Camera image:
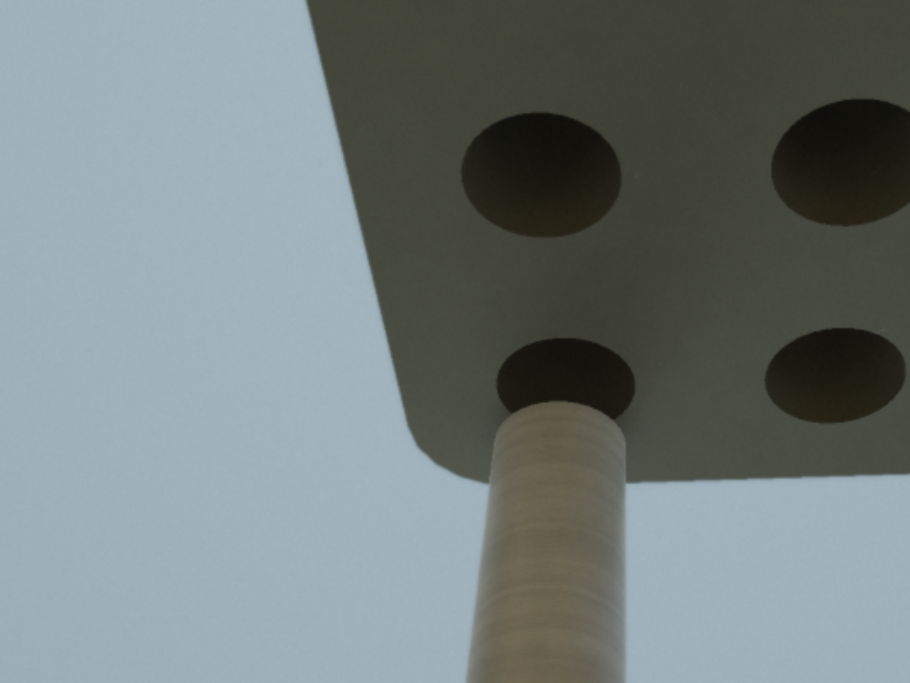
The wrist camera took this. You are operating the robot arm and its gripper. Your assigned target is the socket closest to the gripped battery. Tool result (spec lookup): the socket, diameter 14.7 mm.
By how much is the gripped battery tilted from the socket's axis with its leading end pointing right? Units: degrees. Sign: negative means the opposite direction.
0
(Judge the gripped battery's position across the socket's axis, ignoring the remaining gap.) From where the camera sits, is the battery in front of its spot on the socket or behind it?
behind
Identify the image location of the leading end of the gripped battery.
(560, 443)
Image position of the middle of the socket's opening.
(565, 386)
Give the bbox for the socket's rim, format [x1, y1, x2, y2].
[496, 337, 635, 431]
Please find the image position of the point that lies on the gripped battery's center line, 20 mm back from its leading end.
(549, 621)
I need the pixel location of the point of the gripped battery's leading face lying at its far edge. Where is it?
(558, 486)
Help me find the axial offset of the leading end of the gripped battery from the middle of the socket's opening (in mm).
1.2 mm
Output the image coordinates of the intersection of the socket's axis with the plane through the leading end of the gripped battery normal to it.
(565, 395)
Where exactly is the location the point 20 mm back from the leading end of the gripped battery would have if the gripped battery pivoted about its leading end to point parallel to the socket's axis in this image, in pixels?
(550, 624)
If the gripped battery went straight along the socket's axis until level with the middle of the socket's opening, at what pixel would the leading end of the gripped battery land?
(560, 434)
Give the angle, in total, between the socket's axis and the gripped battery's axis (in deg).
1 degree
